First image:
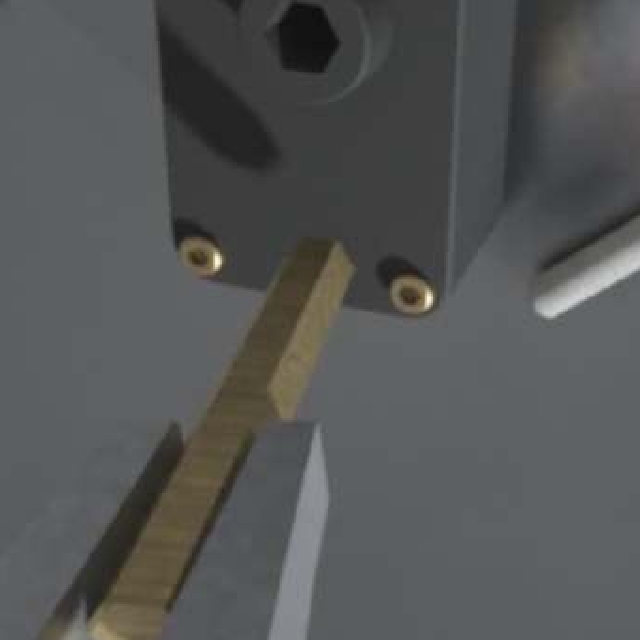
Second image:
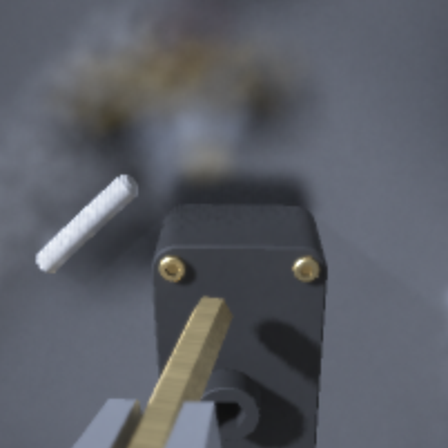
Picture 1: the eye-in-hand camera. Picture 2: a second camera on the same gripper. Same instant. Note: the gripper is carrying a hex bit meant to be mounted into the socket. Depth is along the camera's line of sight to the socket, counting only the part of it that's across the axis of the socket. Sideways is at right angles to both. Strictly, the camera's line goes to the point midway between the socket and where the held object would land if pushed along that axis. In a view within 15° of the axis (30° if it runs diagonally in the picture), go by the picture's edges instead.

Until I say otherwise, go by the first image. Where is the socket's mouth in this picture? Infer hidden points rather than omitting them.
[301, 37]
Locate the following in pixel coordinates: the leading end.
[319, 263]
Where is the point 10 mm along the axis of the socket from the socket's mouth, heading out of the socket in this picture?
[266, 59]
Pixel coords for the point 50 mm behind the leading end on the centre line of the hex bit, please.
[204, 504]
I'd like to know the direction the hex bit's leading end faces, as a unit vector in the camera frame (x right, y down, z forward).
[0.00, -0.44, 0.90]
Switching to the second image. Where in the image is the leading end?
[213, 312]
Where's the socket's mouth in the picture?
[226, 415]
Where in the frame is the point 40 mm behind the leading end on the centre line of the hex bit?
[168, 414]
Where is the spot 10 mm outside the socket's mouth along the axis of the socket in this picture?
[226, 440]
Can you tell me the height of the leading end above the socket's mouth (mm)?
1.1 mm
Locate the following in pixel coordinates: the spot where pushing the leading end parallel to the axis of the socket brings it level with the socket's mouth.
[213, 310]
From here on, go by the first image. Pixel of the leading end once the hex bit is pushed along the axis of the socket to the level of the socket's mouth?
[323, 259]
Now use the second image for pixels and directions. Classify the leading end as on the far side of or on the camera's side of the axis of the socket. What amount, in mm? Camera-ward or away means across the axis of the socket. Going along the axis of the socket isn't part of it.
camera's side, 31.1 mm
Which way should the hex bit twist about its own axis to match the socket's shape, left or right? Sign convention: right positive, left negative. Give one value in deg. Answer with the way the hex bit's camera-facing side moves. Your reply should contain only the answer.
-1
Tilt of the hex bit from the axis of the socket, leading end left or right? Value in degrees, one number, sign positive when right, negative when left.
11
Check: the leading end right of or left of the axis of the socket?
left
